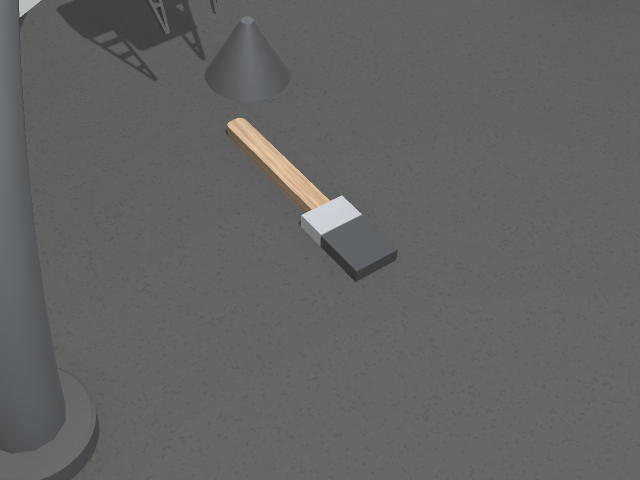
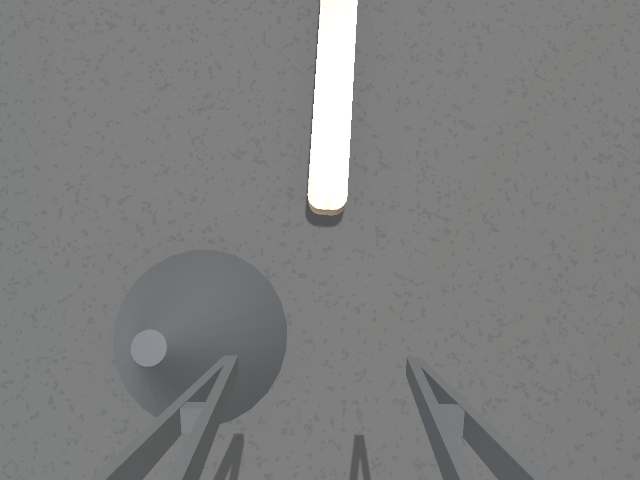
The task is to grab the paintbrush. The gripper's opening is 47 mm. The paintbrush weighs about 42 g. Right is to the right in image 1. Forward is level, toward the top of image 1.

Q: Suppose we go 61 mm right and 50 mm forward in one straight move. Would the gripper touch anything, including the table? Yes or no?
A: No
